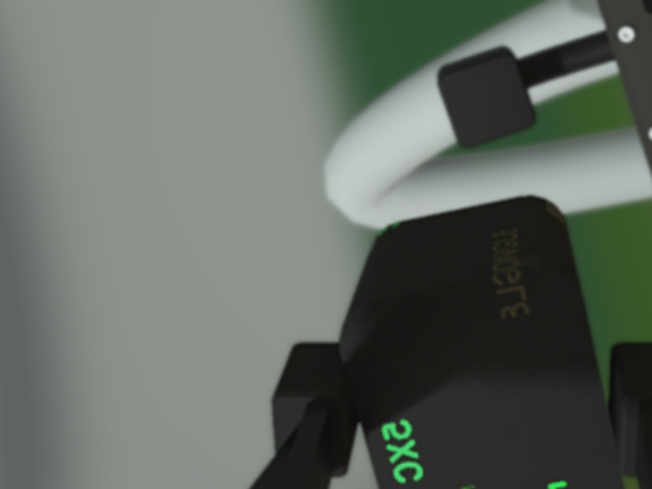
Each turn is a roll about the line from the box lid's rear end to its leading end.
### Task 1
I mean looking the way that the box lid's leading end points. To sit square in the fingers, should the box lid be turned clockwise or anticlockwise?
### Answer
Clockwise
